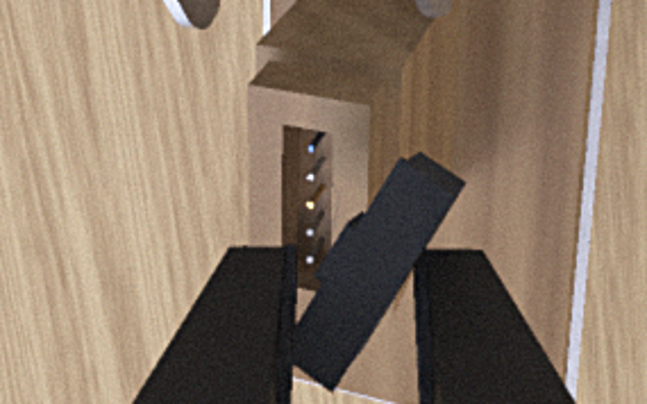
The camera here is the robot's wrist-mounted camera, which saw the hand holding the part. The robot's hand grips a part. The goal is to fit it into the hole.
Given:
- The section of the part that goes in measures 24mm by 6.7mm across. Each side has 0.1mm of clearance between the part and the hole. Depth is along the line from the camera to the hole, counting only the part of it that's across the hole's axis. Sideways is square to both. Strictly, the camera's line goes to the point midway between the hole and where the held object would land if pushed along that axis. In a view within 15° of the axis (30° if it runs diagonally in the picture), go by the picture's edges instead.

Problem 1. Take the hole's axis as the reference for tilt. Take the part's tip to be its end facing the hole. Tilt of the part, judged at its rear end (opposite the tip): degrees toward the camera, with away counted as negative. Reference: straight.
23°

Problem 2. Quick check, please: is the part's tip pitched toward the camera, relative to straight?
No

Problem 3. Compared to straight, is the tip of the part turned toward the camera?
No

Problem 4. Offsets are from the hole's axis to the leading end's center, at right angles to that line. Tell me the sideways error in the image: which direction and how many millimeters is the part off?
Right, 11.7 mm

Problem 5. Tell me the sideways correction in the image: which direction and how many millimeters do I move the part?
Left, 11.7 mm

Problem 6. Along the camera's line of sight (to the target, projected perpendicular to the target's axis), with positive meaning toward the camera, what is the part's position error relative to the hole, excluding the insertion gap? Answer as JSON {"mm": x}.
{"mm": 7.3}

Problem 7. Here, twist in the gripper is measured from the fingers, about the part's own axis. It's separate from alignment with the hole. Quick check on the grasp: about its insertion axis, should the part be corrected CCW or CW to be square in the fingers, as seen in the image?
CCW

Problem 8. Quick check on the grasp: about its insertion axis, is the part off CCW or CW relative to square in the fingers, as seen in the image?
CW

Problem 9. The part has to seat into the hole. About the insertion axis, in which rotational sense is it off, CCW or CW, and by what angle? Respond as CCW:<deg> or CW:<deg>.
CW:25
